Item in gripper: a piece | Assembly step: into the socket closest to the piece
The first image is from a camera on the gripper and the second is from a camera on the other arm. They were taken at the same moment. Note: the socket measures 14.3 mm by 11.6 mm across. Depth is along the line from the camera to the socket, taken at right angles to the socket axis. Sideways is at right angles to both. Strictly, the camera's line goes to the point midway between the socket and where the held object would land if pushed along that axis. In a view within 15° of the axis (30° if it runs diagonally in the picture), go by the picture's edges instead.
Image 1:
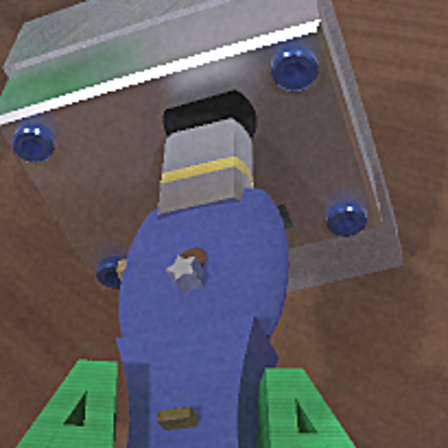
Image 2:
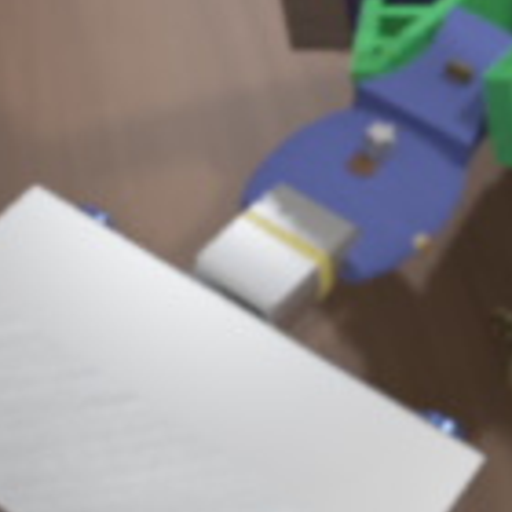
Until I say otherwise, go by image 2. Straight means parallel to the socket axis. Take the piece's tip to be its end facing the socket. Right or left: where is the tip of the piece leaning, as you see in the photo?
left
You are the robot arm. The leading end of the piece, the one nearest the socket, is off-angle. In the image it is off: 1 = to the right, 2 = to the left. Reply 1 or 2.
2
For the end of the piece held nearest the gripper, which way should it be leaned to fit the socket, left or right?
left
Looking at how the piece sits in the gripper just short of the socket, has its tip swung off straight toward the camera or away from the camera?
Its tip has swung 3.2° toward the camera.
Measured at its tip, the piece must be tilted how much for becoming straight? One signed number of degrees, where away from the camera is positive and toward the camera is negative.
+3.2°
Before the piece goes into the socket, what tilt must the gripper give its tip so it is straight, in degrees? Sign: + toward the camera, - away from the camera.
-3.2°
